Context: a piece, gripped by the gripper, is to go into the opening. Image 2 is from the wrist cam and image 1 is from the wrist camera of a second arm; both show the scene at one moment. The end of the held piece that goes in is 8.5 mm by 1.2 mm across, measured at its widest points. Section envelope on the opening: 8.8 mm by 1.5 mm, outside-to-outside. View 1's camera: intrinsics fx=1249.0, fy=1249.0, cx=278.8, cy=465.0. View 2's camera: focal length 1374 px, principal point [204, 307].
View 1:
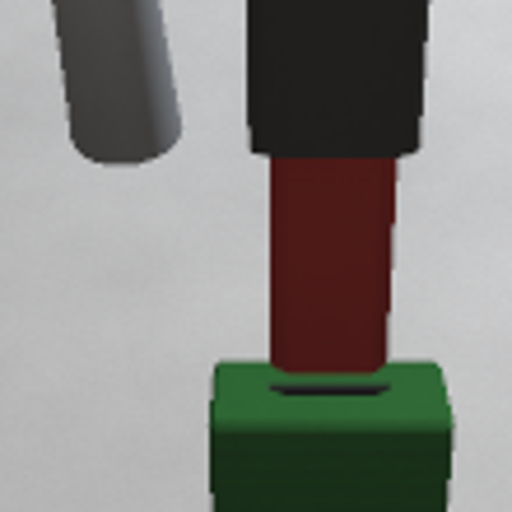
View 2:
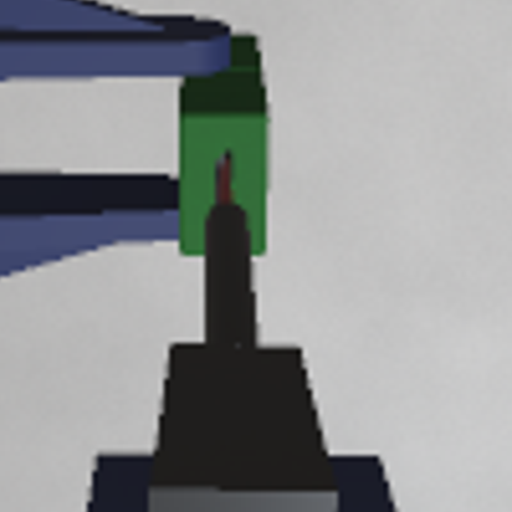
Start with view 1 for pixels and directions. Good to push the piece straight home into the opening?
Yes. It's lined up and straight, so slide it straight in.
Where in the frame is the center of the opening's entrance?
[329, 390]
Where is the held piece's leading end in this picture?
[328, 370]
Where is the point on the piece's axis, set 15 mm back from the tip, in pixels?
[333, 170]
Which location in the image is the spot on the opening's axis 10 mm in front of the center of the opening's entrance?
[332, 263]
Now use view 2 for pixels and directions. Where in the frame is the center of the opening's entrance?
[223, 187]
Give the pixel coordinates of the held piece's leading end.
[223, 192]
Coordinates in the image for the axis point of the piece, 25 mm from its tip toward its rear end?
[228, 289]
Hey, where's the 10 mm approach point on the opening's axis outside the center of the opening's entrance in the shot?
[225, 222]
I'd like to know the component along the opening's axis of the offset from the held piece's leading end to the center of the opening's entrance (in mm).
2
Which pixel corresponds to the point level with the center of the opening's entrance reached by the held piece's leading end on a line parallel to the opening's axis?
[223, 187]
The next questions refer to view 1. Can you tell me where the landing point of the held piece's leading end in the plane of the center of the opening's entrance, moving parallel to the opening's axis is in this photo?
[328, 390]
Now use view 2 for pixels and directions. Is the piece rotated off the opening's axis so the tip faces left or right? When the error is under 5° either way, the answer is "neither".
neither
